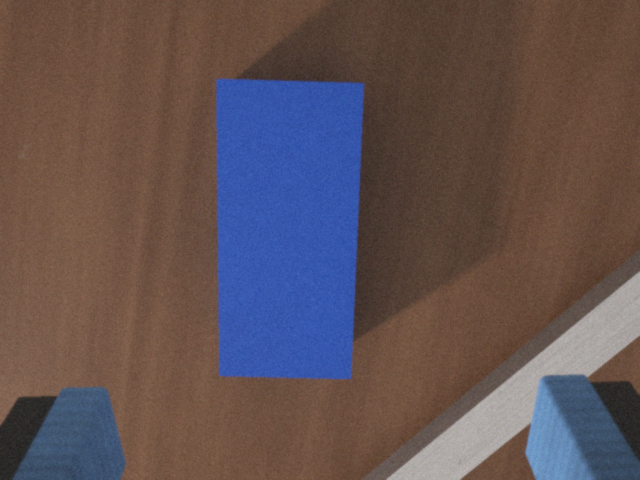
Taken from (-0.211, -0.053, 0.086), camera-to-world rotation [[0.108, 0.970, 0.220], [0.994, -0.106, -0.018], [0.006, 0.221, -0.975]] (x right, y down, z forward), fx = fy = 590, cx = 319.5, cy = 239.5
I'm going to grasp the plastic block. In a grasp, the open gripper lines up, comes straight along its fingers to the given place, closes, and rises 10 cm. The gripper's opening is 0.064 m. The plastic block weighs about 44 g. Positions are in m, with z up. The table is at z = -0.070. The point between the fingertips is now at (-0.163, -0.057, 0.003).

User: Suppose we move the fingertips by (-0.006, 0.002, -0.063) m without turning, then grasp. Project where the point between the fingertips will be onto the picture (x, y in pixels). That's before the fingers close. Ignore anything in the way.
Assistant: (325, 270)

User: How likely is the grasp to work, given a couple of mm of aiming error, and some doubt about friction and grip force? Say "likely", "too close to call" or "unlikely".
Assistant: likely
